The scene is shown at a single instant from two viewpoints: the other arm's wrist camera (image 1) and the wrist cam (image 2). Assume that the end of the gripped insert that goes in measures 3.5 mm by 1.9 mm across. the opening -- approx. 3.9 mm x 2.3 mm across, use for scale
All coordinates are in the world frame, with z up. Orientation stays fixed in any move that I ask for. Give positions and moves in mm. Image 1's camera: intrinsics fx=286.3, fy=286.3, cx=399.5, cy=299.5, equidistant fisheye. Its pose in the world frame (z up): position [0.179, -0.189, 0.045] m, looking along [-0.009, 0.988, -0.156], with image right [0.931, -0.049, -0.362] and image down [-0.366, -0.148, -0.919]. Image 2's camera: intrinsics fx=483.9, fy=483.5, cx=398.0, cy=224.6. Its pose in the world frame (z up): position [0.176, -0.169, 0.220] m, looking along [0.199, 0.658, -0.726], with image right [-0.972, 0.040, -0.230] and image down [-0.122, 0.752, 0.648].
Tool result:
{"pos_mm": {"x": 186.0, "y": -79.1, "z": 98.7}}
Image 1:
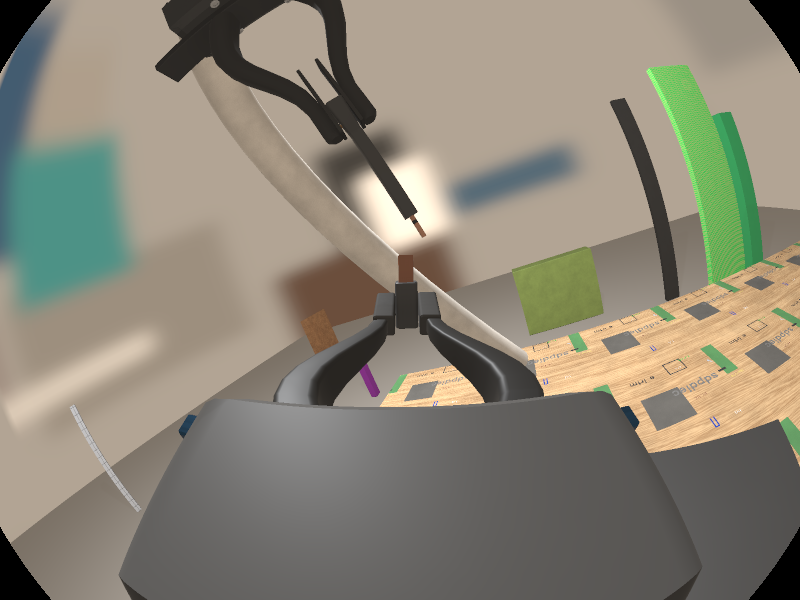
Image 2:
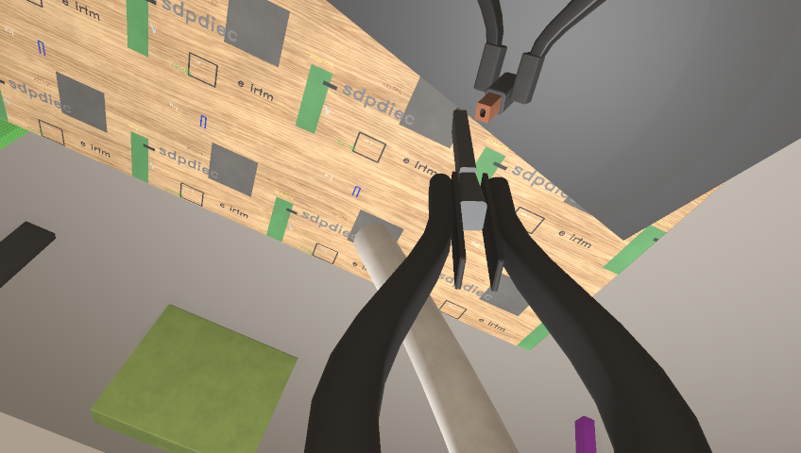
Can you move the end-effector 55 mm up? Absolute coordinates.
{"x": 186.0, "y": -79.1, "z": 153.7}
